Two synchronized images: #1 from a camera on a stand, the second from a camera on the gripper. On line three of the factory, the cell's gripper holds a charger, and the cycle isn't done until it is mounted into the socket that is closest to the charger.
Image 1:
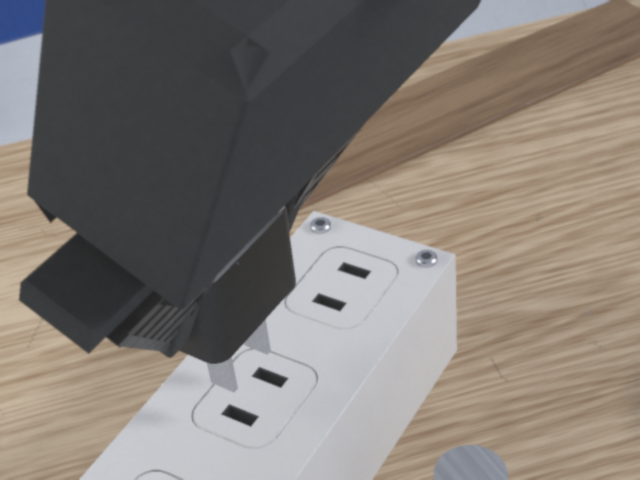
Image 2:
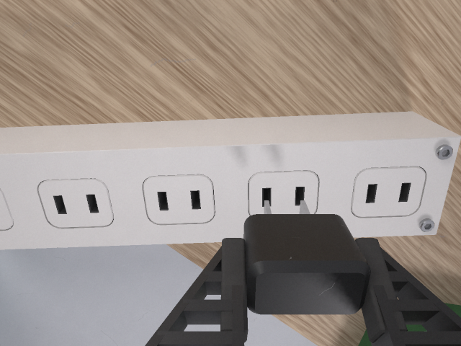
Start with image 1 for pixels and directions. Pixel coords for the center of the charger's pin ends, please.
(241, 367)

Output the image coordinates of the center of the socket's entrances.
(255, 396)

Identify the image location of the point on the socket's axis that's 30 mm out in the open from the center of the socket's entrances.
(237, 301)

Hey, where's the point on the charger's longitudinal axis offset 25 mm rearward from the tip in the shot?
(225, 285)

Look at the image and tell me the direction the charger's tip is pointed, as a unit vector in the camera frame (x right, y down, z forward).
[0.09, 0.75, 0.65]

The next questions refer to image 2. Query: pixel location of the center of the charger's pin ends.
(283, 207)

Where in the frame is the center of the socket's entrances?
(283, 196)

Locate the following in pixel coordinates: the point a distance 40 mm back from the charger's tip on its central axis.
(307, 289)

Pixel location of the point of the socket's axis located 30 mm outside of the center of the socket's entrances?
(297, 244)

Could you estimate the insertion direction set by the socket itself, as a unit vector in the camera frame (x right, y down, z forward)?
[0.00, -0.42, 0.91]

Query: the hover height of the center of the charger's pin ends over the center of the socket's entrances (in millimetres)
10.2 mm

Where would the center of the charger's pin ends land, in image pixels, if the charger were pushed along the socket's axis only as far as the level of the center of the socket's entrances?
(280, 194)

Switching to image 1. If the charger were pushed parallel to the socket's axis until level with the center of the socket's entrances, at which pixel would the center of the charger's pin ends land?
(247, 397)

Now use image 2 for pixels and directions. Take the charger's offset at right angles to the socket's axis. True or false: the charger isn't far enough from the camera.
True

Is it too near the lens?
Yes

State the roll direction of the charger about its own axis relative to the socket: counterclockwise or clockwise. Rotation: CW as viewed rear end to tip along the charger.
clockwise

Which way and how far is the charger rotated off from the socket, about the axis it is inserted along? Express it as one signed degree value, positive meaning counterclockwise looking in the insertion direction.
-2°

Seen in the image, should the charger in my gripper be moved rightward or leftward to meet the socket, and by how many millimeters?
Rightward, 0.9 mm

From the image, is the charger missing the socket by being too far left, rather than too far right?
Yes

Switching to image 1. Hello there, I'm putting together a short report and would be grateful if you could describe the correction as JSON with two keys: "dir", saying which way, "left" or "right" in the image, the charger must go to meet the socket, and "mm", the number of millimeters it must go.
{"dir": "right", "mm": 1.8}

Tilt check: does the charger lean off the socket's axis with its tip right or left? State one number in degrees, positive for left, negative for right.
0
